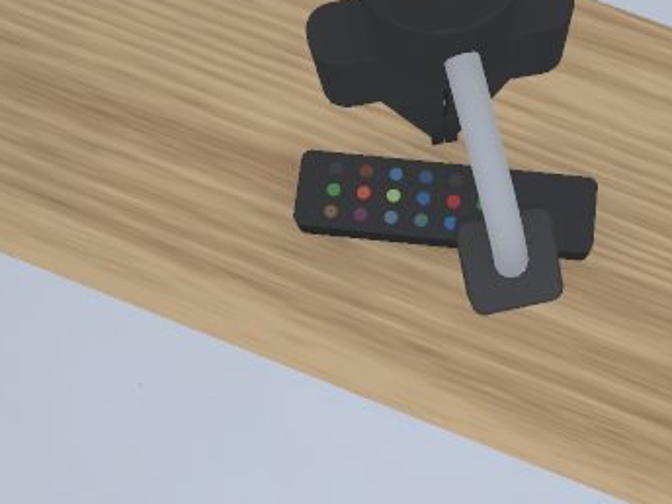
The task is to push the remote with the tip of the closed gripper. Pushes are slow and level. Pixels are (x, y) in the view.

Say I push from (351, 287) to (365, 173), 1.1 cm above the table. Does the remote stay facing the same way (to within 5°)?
No
